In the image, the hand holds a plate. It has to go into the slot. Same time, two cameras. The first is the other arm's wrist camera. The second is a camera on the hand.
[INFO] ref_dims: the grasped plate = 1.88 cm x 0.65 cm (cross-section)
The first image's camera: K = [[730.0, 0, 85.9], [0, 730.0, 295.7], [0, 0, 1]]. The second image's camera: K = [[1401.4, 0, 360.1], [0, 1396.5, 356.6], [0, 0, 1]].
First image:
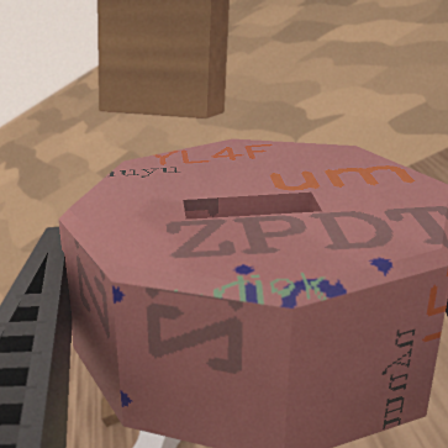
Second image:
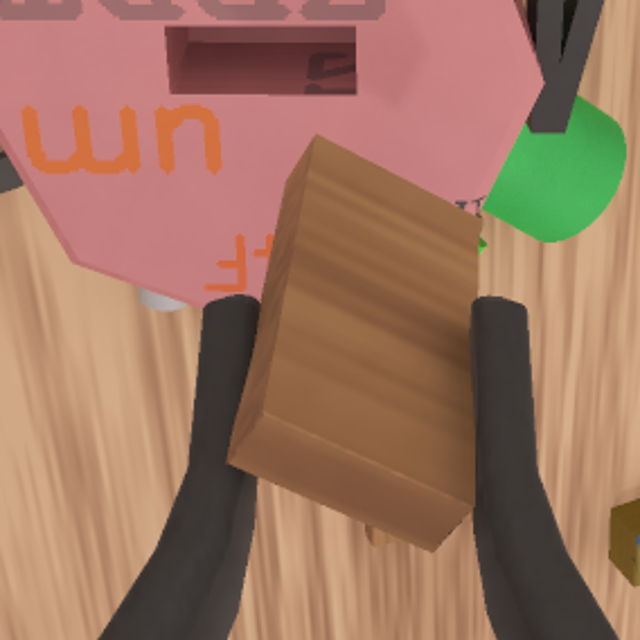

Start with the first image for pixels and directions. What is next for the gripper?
Swing the plate's rear end 2.6 degrees to the left and 7.8 degrees nearer to the camera, pivoting on its leading end. Turn it 29.7 degrees anticlockwise, as seen from its rear end. Shift the plate 13.6 mm to the right and 8.8 mm nearer to the camera. Then push it straight in.

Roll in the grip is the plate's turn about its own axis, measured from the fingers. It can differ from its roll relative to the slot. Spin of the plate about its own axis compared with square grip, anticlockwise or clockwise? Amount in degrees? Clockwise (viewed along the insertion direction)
clockwise, 29.4 degrees

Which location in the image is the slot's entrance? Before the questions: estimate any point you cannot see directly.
[250, 205]

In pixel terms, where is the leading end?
[160, 112]

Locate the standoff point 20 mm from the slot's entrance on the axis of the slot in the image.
[253, 71]

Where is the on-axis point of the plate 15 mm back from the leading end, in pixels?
[161, 9]

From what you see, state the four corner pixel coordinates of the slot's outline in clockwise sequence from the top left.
[182, 199], [311, 192], [322, 211], [185, 219]

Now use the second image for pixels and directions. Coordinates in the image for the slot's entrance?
[261, 60]

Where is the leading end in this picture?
[383, 198]

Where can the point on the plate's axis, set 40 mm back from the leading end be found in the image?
[351, 476]

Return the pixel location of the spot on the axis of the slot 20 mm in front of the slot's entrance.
[244, 136]

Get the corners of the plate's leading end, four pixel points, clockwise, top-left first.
[316, 132], [479, 216], [446, 260], [285, 180]

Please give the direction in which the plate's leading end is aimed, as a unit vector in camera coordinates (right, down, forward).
[0.07, -0.64, 0.77]

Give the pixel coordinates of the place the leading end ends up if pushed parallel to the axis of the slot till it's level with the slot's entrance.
[383, 148]

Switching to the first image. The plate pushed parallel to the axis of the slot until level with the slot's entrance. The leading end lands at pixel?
[163, 186]
